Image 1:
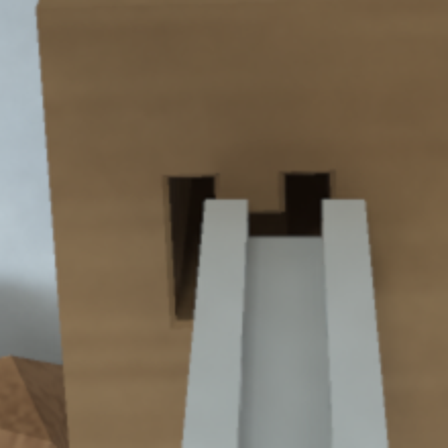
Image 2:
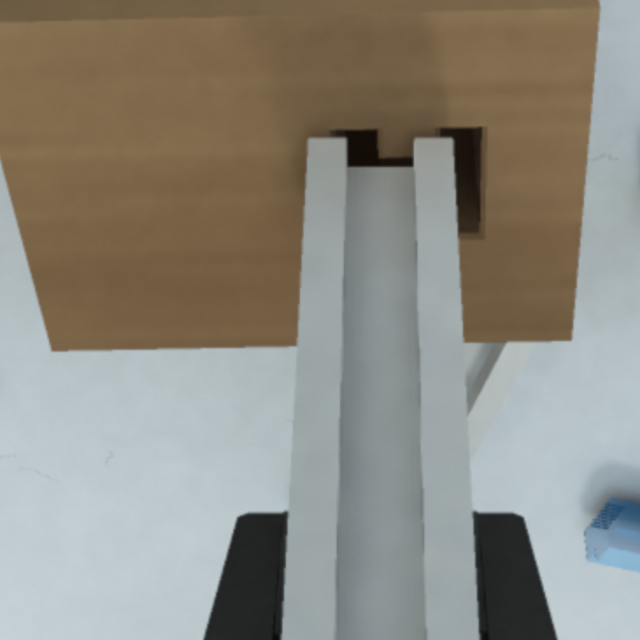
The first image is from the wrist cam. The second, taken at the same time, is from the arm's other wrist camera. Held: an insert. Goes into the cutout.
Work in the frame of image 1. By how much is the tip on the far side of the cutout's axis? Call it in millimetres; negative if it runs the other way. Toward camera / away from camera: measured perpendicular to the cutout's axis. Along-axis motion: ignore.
1.0
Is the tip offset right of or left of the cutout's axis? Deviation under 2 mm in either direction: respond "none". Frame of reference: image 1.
right
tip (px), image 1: (285,270)
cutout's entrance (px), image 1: (251,250)
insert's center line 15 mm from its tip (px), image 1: (285,350)
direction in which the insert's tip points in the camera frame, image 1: [0.00, -0.30, 0.95]
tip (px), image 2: (380,191)
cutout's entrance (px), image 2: (409,186)
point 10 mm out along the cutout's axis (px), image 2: (411,247)
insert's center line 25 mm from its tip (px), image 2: (380,356)
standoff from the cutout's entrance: 2.1 mm
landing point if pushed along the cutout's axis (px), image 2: (380,179)
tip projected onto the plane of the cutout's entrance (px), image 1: (285,260)
